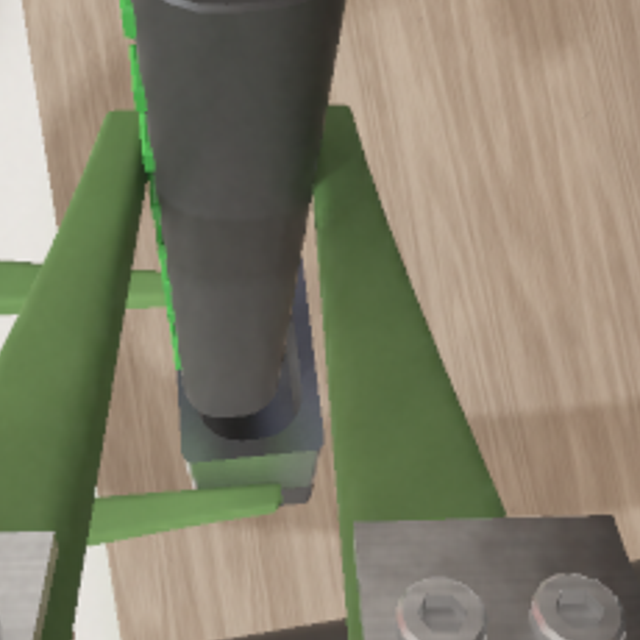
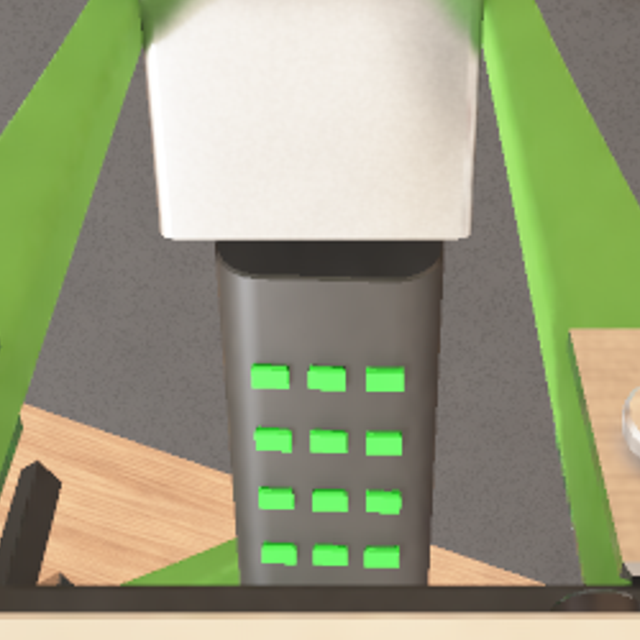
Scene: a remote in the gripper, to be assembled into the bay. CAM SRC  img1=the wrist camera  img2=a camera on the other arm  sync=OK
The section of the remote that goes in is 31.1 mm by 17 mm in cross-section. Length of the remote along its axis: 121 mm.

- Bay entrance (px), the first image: (244, 348)
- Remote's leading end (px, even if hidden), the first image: (225, 330)
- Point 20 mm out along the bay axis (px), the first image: (242, 313)
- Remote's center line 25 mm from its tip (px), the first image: (225, 282)
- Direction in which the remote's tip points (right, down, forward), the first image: [-0.05, 0.45, 0.89]
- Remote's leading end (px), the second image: (330, 235)
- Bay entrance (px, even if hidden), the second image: (319, 180)
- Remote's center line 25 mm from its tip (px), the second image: (332, 371)
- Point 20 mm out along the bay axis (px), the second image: (321, 296)
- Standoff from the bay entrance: 7 mm
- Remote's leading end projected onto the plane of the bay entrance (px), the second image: (329, 193)
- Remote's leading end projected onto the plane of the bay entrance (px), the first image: (226, 342)

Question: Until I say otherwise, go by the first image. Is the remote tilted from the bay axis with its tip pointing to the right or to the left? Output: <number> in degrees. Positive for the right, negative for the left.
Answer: -2

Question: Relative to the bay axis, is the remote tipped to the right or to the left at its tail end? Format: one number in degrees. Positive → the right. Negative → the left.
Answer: +2

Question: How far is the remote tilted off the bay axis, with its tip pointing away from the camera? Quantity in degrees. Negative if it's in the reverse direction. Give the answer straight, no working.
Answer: 0

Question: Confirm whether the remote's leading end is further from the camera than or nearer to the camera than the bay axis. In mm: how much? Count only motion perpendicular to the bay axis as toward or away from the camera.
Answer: 1 mm further

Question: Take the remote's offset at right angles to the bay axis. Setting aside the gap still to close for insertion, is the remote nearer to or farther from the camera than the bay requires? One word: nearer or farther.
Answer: farther

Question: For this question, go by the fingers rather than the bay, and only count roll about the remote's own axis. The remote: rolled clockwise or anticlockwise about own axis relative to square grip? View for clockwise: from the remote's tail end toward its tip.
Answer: Anticlockwise

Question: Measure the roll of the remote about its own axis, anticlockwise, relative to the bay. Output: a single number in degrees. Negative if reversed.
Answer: +2

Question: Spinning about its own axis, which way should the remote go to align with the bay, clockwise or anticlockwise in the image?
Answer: It should go clockwise.

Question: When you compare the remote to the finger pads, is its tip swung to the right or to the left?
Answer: Left

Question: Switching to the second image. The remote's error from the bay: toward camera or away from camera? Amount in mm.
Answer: Toward camera, 3 mm.
